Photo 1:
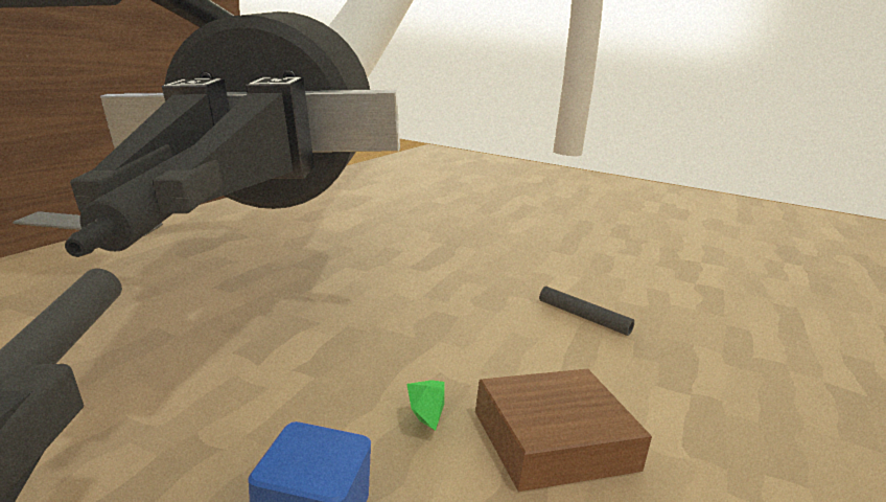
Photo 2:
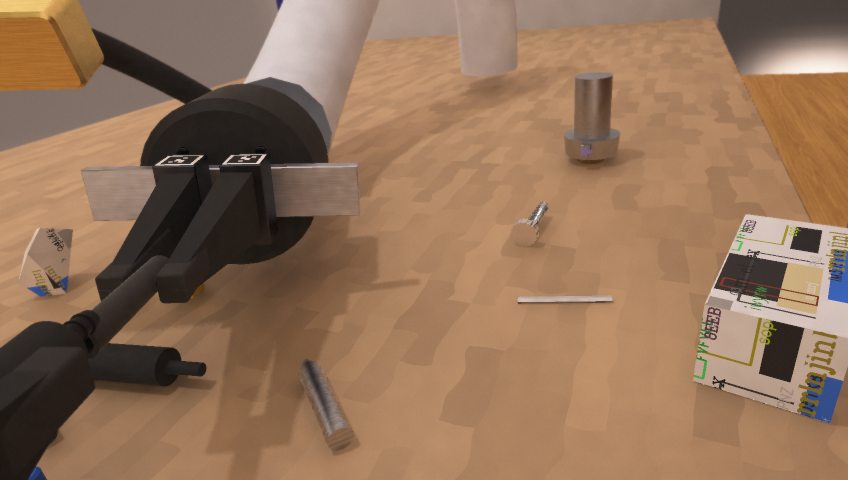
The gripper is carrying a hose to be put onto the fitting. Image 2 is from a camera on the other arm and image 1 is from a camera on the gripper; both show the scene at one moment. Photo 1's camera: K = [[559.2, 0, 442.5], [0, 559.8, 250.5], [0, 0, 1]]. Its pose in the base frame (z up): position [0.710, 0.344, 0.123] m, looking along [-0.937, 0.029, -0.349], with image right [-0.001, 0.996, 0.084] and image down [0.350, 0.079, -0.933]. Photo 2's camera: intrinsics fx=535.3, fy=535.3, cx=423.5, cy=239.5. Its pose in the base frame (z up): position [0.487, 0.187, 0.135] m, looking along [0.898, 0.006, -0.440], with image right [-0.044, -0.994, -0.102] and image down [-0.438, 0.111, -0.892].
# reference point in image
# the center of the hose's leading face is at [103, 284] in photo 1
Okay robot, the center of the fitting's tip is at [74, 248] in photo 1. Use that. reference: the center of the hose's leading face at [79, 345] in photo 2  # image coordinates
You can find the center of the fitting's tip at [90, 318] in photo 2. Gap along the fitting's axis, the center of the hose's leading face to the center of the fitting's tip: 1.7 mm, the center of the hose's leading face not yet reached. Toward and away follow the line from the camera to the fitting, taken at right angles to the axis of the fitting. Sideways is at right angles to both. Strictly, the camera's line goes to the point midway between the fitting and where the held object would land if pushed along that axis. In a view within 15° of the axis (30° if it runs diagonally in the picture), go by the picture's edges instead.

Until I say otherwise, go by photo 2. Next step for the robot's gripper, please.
Swing the hose's rear end 4 degrees closer to the camera, pivoting on its leading end. Shift the hose 2.9 mm up in the image and 9.3 mm closer to the camera. Then push it straight on.
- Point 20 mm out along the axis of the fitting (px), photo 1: [7, 291]
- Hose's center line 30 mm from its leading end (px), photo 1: [16, 369]
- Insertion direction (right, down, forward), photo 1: [0.04, -0.42, 0.91]
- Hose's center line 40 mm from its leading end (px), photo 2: [150, 277]
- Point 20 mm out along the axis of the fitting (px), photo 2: [134, 279]
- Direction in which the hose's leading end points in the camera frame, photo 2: [0.06, 0.33, -0.94]
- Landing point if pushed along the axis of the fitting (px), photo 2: [75, 349]
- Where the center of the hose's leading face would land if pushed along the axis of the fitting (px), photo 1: [107, 280]

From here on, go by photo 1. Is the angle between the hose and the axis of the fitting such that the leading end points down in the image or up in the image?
Up
